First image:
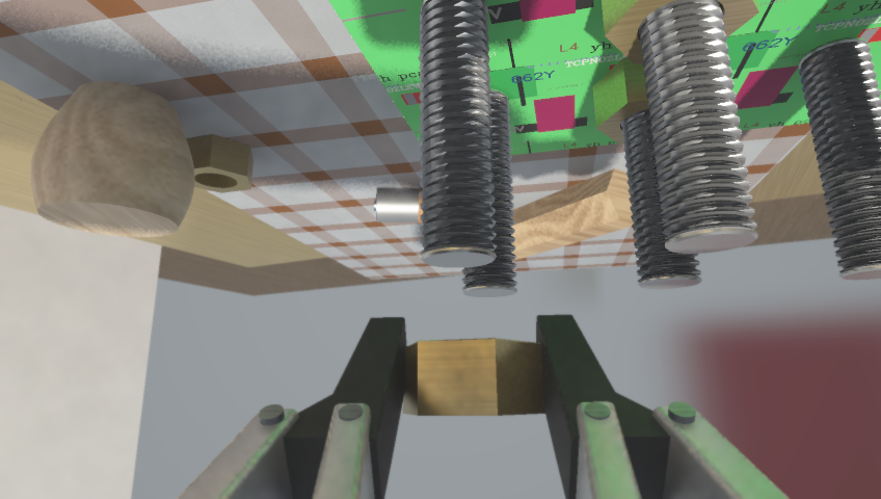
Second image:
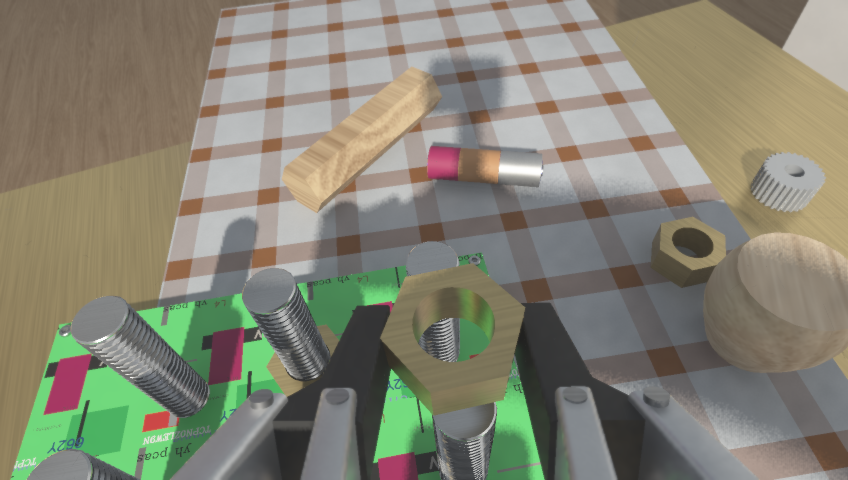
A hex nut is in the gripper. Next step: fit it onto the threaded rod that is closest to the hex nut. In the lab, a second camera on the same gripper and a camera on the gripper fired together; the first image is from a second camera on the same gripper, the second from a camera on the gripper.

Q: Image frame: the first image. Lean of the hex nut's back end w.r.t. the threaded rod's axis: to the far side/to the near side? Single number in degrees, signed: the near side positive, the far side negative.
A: 2
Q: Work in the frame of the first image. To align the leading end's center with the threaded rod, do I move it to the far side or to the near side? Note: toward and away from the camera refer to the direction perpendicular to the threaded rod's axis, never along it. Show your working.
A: The first image: leading end at (470, 345), threaded rod at (458, 260)
The second image: leading end at (454, 351), threaded rod at (464, 406)
Let g be the gap along the axis, d the offset away from the first image's camera, and s the offset to the right in the first image
s ≈ 2.6 mm
In the first image it looks 22.2 mm out along the axis: 0.98 g + 0.22 d = 22.2
In the second image it looks 14.5 mm out along the axis: 0.34 g + 0.94 d - 0.03 s = 14.5
Solving: g = 20.9 mm, d = 8.0 mm
=> near side
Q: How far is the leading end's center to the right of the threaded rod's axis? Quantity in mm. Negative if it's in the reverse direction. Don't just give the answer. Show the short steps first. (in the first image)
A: Leading end at (470, 345), threaded rod at (458, 260)
Gap along the axis ≈ 20.9 mm
Pushed straight on, it lands at (468, 266)
Its miss has a component of 10.0 px right
Scale that way ≈ 3.8 px/mm
Offset = 10.0 / 3.8 = 2.6 mm
=> 2.6
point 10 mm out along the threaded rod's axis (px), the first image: (459, 299)
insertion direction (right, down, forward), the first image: [-0.01, -0.97, 0.24]
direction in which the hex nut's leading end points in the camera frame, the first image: [-0.01, -0.96, 0.27]
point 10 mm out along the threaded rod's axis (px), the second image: (464, 394)
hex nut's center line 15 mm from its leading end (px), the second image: (453, 326)
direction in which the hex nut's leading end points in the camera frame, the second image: [0.06, 0.59, 0.80]
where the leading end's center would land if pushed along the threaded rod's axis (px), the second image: (454, 381)
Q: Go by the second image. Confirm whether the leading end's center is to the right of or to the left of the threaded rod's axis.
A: left
